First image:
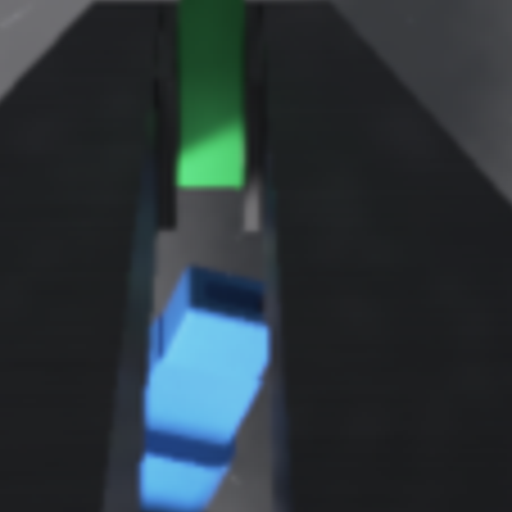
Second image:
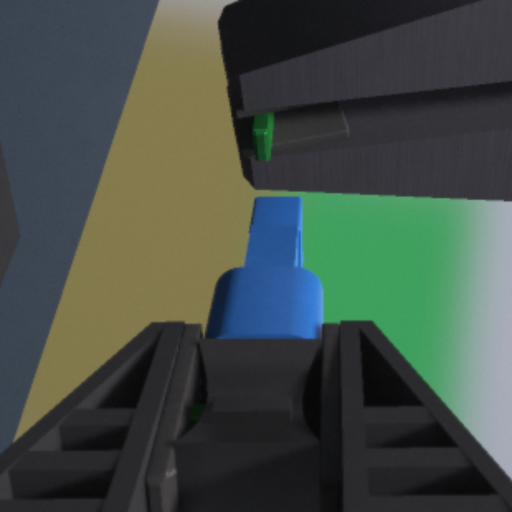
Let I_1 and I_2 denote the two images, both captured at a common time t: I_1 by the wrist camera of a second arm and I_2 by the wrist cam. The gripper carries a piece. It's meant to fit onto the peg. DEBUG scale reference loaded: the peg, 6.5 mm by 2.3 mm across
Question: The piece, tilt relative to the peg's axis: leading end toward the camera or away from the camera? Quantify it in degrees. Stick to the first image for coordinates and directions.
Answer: 1 deg away

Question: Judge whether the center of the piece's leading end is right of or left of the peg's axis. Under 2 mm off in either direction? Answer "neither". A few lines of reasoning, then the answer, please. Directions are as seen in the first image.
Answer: Leading end at (235, 296), peg at (210, 182)
Gap along the axis ≈ 13.3 mm
Pushed straight on, it lands at (236, 205)
Its miss has a component of 26.2 px right
Scale that way ≈ 9.58 px/mm
Offset = 26.2 / 9.58 = 2.7 mm
Final answer: right

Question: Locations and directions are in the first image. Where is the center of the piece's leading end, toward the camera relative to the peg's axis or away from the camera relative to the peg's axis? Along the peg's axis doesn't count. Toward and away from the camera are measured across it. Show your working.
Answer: The first image: leading end at (235, 296), peg at (210, 182)
The second image: leading end at (279, 230), peg at (261, 147)
Let g be the gap along the axis, d the offset away from the first image's camera, and s the offset to the right in the first image
s ≈ 2.7 mm
In the first image it looks 11.6 mm out along the axis: 0.7 g - 0.71 d + 0.01 s = 11.6
In the second image it looks 3.6 mm across the axis (right is positive): -0.99 d + 0.16 s = 3.6
Solving: g = 13.3 mm, d = -3.2 mm
Final answer: toward
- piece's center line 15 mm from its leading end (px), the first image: (188, 388)
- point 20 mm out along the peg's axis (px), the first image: (210, 315)
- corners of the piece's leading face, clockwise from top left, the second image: (254, 195), (302, 195), (302, 263), (256, 264)
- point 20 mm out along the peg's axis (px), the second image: (249, 259)
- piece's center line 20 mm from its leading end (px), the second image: (268, 323)
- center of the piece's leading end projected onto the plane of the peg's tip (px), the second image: (284, 160)

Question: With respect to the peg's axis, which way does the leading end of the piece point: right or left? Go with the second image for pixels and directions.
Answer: right

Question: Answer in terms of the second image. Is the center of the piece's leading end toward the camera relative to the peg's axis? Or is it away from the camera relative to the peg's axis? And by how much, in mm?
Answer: 2.3 mm away

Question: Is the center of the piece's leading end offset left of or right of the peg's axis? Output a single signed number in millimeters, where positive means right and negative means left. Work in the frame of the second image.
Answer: +3.6
